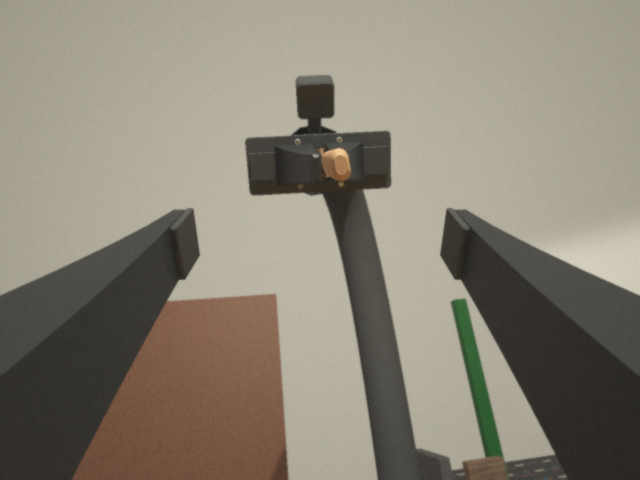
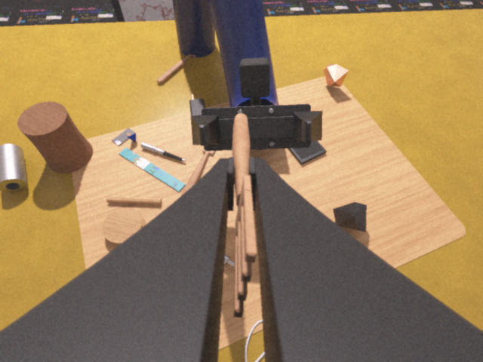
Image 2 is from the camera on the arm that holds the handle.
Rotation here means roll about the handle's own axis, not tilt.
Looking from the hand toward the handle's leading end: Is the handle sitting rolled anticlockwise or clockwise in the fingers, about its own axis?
clockwise
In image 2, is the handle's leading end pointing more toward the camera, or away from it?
away
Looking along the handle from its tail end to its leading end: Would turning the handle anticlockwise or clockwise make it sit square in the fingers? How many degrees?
9 deg anticlockwise
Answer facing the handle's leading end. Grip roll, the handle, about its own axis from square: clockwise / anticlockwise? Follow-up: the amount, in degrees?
9 deg anticlockwise
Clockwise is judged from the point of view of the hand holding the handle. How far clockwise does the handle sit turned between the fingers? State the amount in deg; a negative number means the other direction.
9
